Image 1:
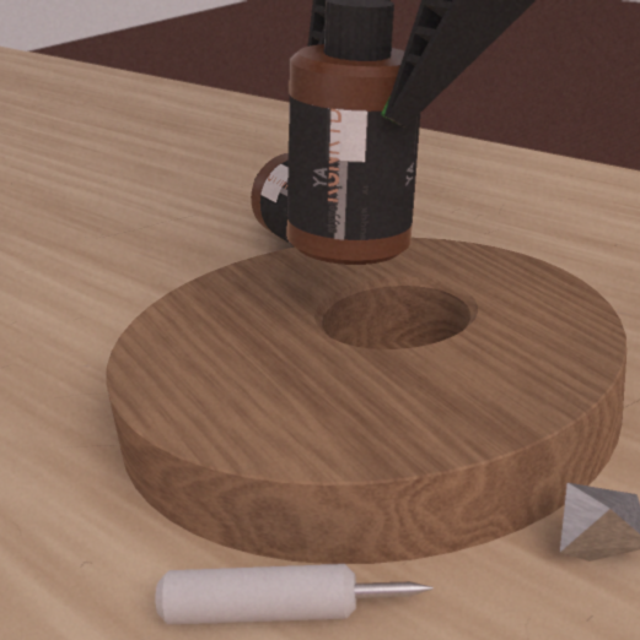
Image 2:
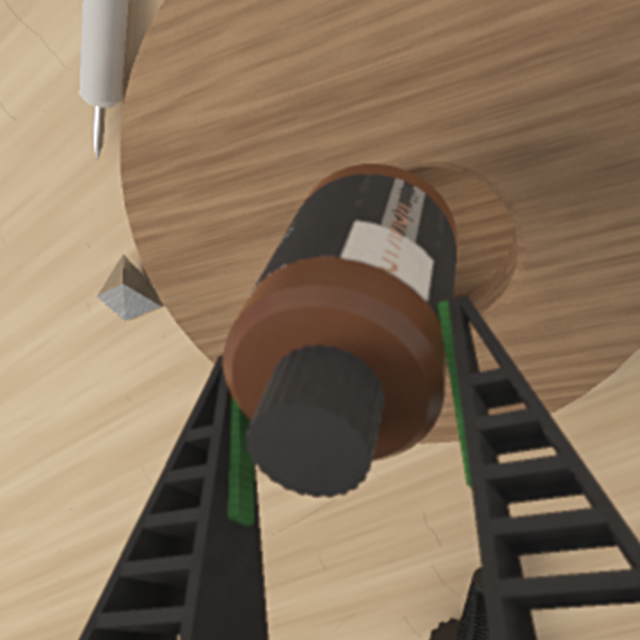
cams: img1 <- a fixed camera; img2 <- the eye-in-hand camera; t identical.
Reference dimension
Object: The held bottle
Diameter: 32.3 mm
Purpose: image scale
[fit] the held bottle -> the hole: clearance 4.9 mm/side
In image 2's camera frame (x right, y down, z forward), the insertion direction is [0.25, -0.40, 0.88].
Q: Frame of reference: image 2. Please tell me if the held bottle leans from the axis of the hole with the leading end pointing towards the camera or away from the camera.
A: Towards
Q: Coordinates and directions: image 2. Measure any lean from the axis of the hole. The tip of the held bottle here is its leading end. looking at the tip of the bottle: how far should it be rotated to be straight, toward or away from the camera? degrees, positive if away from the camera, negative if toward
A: +7°
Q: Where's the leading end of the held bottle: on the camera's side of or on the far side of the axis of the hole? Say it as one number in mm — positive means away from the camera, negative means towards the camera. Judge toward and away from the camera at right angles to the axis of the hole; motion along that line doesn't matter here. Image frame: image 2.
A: -10.8
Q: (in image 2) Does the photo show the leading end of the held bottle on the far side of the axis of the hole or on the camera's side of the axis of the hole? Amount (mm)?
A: Camera's side, 10.8 mm
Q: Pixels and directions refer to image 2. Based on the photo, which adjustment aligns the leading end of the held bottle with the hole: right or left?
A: Right
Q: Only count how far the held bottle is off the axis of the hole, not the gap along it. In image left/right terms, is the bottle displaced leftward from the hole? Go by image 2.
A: Yes
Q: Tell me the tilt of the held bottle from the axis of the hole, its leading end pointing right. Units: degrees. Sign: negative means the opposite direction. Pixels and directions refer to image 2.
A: -2
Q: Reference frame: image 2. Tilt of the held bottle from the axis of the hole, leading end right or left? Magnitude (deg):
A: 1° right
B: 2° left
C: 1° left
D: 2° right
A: B
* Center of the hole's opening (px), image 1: [395, 310]
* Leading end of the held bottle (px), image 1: [348, 244]
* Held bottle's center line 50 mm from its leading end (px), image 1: [357, 47]
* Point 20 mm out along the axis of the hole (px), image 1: [392, 244]
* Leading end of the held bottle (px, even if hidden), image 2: [376, 235]
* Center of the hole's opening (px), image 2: [426, 254]
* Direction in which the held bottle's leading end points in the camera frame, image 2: [0.24, -0.51, 0.82]
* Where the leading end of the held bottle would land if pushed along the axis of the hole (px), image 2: [392, 199]
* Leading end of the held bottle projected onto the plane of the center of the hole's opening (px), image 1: [355, 331]
